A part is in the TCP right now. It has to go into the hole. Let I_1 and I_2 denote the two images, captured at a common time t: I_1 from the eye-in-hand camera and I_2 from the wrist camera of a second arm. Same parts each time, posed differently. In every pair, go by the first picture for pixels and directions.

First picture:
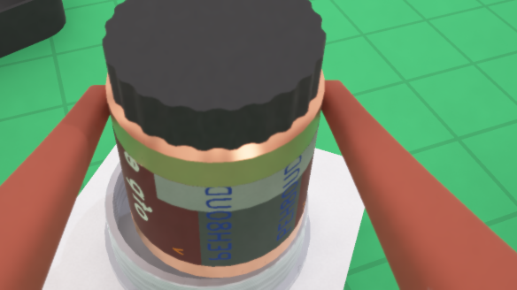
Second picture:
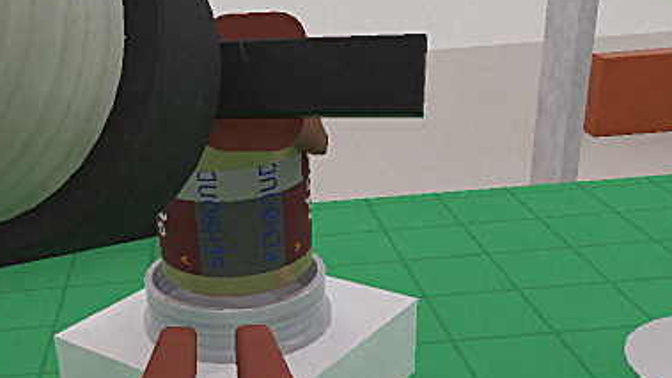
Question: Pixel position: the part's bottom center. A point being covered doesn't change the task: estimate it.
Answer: (217, 199)

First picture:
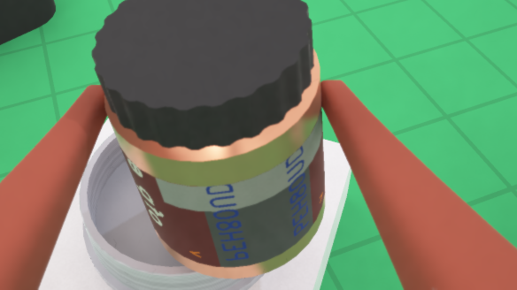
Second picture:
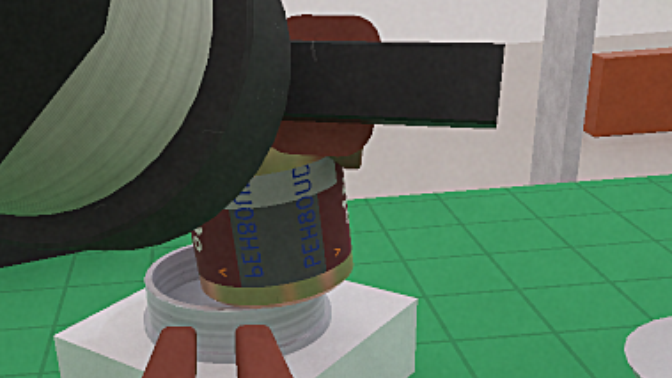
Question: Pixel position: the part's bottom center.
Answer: (238, 200)

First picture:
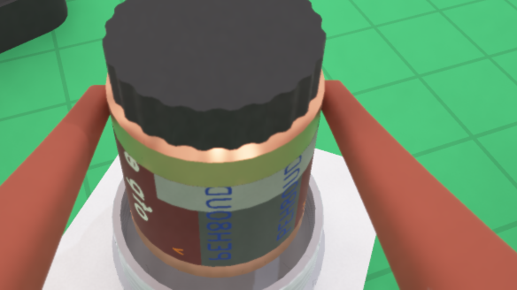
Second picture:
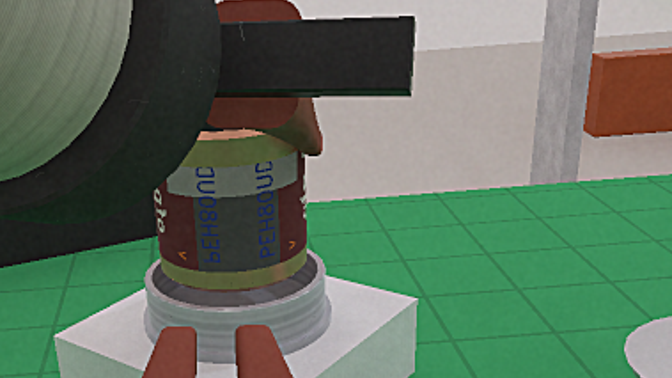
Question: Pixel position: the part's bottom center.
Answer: (217, 199)

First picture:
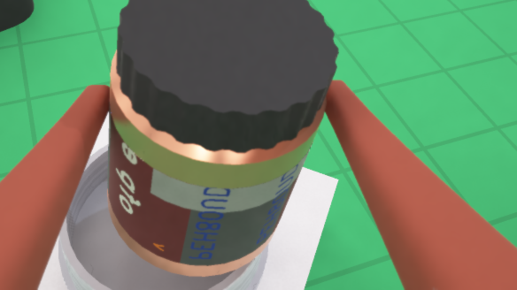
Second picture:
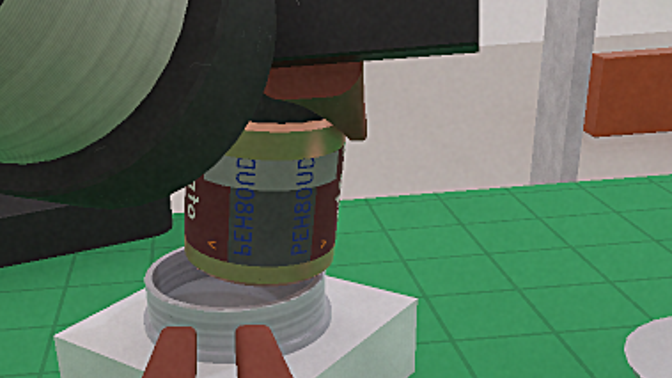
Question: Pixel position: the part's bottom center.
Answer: (194, 197)

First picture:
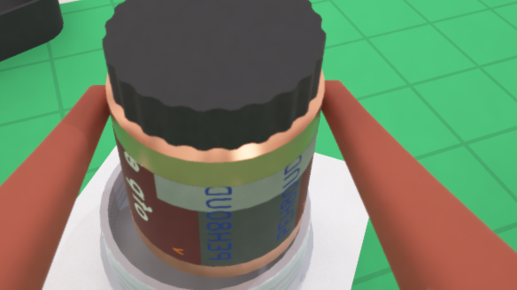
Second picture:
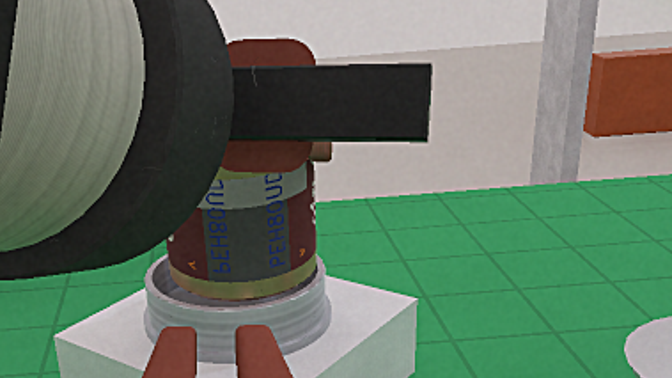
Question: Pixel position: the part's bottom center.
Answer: (217, 199)
